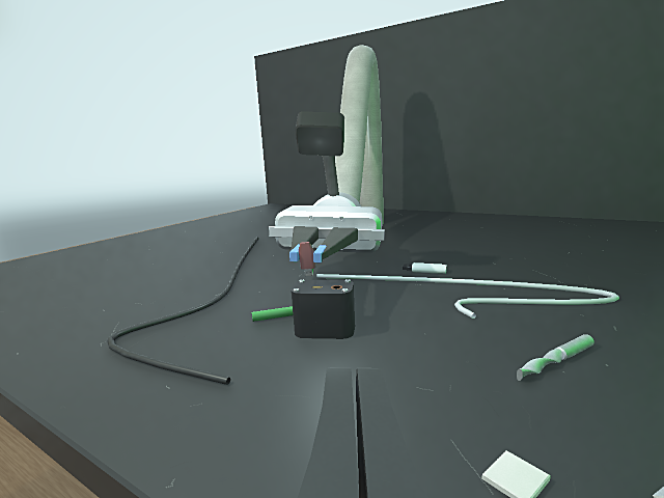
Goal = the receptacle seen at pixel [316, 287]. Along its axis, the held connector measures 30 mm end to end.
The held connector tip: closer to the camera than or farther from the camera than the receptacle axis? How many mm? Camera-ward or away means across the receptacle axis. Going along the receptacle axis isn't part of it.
Hard to tell from this view: somewhere between 0.0 mm and 12.0 mm farther. I'd look again from closer, or from another side.
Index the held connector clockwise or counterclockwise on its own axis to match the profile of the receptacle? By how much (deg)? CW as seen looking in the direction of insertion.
Hard to tell from this view: somewhere between 22.0 deg clockwise and 30.0 deg counterclockwise. I'd look again from closer, or from another side.
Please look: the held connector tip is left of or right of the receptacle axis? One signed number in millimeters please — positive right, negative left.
-5.8
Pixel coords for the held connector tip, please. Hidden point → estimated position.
(309, 275)
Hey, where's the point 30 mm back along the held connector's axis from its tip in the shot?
(304, 242)
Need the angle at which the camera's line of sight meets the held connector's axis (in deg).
70.9 deg
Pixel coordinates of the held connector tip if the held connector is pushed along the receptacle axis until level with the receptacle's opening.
(310, 286)
